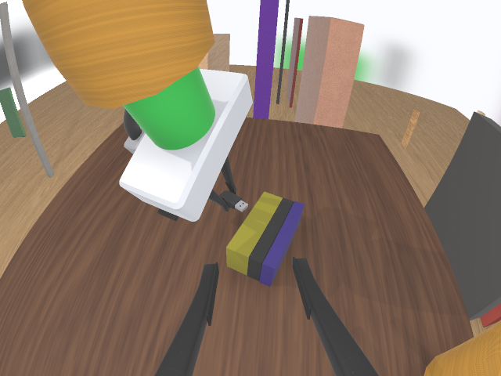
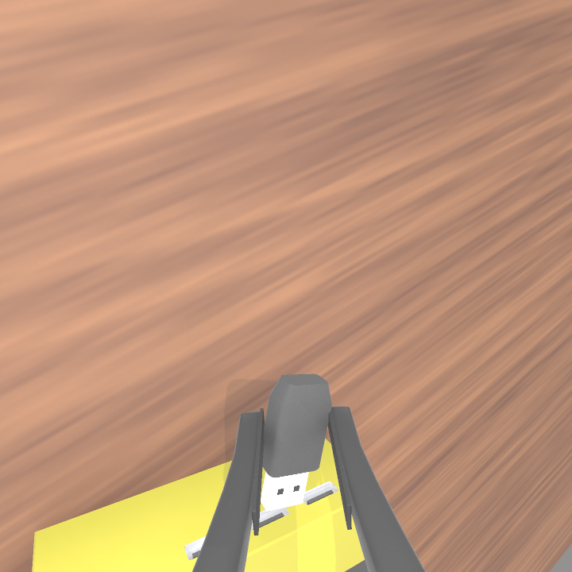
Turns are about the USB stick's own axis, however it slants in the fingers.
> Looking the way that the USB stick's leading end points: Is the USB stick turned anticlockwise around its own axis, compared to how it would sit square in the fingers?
yes
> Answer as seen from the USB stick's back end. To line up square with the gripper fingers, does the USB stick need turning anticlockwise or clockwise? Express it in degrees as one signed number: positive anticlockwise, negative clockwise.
-28
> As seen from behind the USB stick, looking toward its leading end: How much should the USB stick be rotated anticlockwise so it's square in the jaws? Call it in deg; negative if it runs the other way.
-28
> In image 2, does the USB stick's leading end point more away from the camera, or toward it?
away
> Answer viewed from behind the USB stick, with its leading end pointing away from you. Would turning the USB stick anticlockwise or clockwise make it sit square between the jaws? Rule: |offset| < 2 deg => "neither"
clockwise
